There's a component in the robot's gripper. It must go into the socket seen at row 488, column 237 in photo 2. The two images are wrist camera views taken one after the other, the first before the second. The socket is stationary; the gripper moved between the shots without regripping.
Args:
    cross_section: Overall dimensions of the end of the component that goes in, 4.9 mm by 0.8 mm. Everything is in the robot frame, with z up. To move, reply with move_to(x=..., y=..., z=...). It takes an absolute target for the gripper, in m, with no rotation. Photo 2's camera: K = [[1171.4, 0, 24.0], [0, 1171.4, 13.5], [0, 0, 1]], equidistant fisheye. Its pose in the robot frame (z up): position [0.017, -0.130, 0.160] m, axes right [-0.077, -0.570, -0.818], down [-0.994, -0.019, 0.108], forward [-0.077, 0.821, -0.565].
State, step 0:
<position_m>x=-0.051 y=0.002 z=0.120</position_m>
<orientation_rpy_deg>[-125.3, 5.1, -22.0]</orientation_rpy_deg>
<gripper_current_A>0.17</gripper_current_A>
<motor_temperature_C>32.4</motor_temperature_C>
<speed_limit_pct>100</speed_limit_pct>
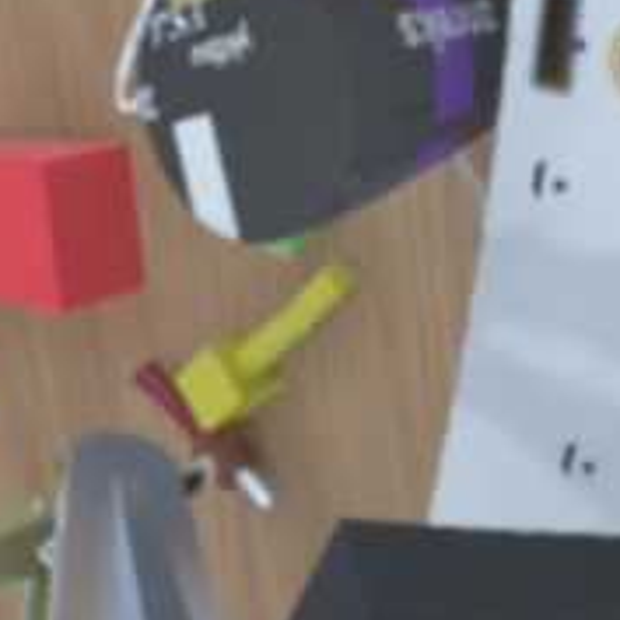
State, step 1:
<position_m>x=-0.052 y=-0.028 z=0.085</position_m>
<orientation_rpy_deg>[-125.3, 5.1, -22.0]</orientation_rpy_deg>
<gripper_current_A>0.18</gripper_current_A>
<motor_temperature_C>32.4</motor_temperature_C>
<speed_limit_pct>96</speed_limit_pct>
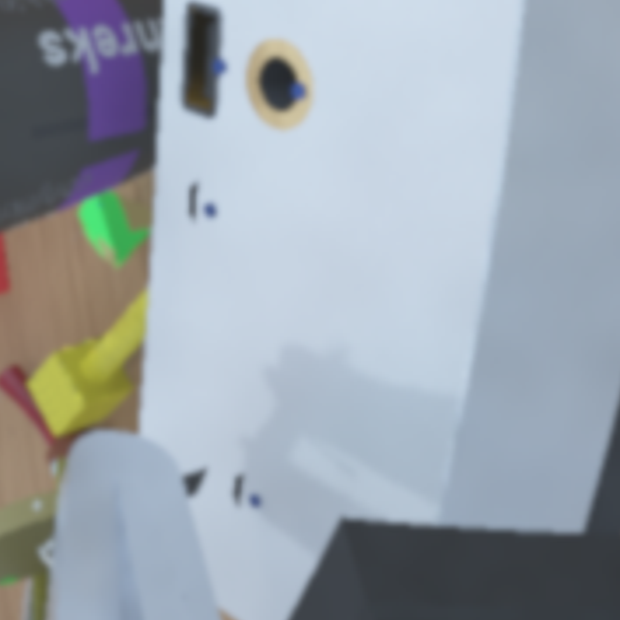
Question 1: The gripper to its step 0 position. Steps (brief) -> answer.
Now at x=-0.052 y=-0.028 z=0.085
Move by x=0.001 y=0.030 z=0.035
x: -0.052 + 0.001 = -0.051
y: -0.028 + 0.030 = 0.002
z: 0.085 + 0.035 = 0.120
So: move_to(x=-0.051, y=0.002, z=0.120)
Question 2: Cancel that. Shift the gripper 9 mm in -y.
move_to(x=-0.052, y=-0.037, z=0.085)
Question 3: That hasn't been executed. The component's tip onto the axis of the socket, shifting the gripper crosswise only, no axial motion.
move_to(x=-0.057, y=-0.027, z=0.085)
